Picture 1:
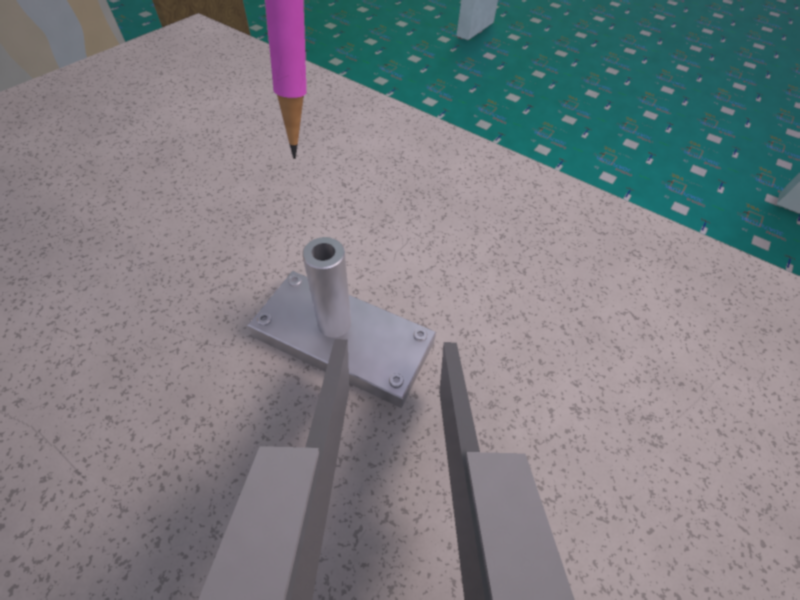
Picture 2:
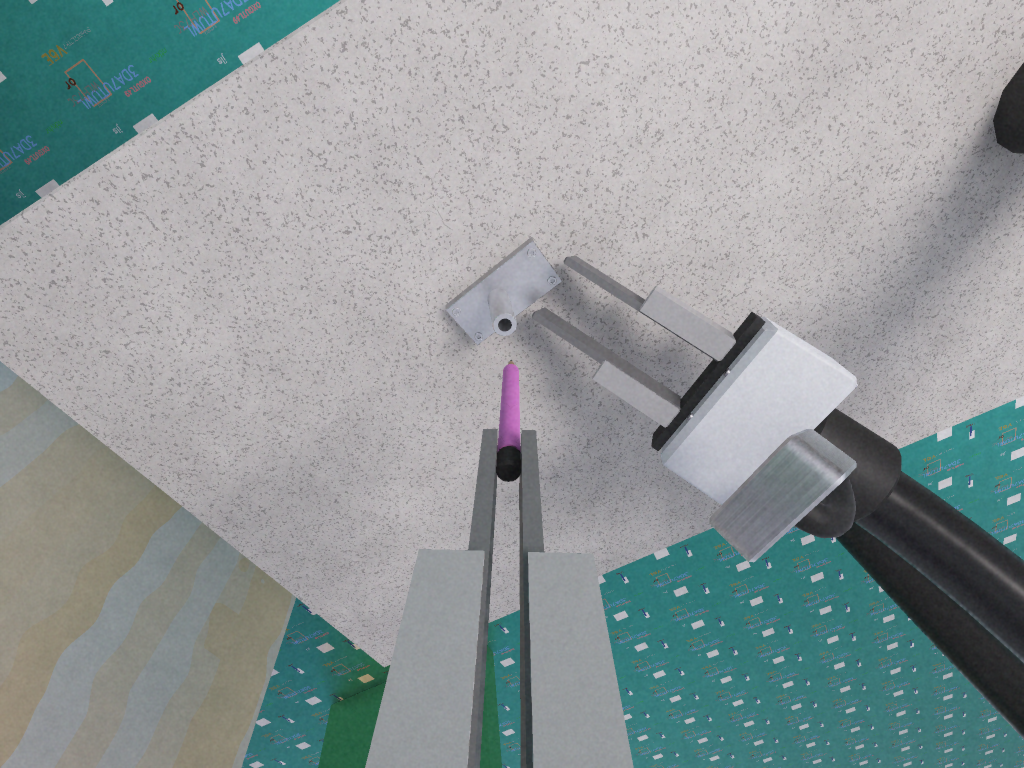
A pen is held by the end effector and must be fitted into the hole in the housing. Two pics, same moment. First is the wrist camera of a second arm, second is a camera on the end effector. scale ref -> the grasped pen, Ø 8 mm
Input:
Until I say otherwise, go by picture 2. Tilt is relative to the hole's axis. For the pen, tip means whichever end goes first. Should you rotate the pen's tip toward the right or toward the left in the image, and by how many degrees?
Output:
Toward the left, 5°

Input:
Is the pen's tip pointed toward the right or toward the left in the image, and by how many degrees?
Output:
Toward the right, 5°

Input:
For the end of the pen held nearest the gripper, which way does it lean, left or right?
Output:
left

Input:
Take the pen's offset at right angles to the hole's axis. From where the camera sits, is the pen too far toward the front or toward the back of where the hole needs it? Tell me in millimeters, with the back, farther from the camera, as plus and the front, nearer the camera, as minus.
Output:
+3.7 mm

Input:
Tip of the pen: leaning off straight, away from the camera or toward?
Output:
Away

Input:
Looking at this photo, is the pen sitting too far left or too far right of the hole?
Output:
It's sitting too far left.

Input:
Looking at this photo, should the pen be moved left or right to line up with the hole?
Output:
It should be moved right.
